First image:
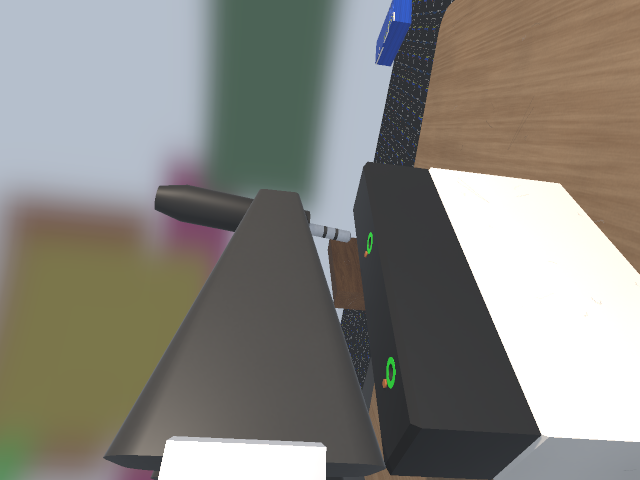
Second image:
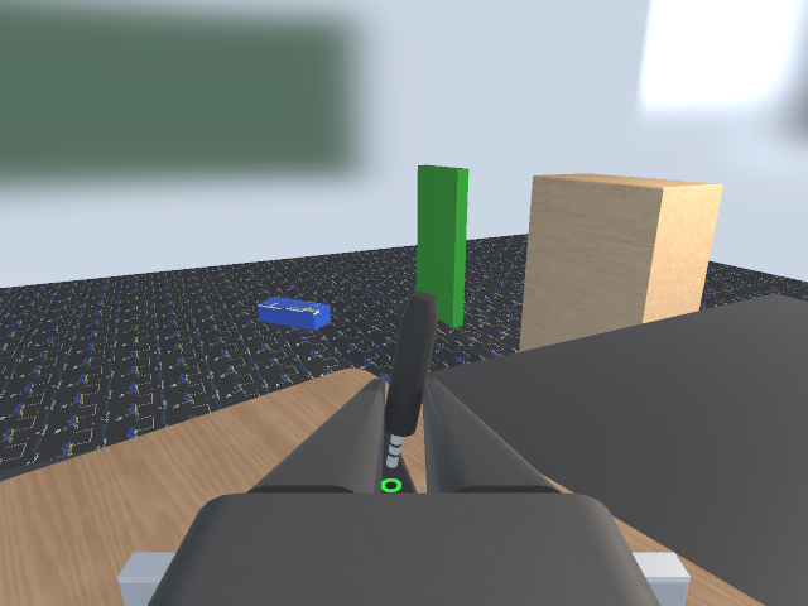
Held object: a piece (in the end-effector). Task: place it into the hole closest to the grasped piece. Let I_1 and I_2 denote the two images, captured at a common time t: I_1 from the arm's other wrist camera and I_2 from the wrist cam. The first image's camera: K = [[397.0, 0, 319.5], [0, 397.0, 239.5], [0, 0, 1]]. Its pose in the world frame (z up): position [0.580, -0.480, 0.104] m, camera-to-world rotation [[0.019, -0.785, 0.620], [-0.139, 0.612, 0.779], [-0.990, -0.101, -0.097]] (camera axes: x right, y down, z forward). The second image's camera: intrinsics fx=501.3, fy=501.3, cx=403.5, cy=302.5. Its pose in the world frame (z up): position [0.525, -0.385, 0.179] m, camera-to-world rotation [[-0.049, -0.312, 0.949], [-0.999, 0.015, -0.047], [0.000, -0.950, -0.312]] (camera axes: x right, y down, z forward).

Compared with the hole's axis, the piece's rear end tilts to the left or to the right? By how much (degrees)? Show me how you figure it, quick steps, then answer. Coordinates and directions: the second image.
Tip at [391, 465]
50 mm back along its center line: [420, 315]
If it were straight, that would be at [390, 312]
The difference has a component of 30.5 px to the right
At about 3.62 px/mm, that's 30.5 / 3.62 = 8.4 mm
Its rear end leans asin(8.4 / 50) = 10° that way, so its tip points to the left
=> 10° right
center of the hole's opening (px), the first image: [369, 243]
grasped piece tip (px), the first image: [349, 237]
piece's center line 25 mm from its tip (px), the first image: [268, 220]
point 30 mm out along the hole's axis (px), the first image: [270, 232]
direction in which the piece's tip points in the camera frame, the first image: [0.95, 0.19, 0.24]
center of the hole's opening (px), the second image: [391, 485]
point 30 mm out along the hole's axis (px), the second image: [390, 398]
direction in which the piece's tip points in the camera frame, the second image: [-0.17, 0.93, 0.31]
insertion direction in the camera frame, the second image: [0.00, 0.95, 0.31]
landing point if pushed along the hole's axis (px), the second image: [391, 482]
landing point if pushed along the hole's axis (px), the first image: [369, 239]

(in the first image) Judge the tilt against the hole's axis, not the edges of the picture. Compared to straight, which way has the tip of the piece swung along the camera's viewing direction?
Away from the camera

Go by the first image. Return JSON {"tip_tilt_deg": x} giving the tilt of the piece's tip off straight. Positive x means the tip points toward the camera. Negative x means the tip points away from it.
{"tip_tilt_deg": -8}
